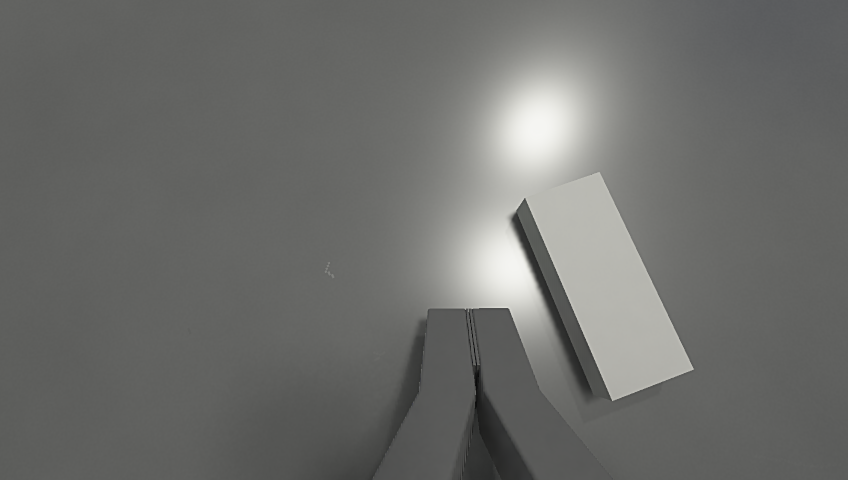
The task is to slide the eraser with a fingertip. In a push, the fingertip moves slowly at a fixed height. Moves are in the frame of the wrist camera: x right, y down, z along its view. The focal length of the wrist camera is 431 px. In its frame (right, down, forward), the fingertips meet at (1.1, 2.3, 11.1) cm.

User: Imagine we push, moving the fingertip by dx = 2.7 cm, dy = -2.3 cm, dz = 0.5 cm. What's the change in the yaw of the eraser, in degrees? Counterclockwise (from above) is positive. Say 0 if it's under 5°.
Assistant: -16

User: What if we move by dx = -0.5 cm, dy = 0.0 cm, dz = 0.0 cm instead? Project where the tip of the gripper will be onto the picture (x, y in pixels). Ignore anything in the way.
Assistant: (447, 330)

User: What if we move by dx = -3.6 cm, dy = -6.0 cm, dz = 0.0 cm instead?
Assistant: (327, 97)
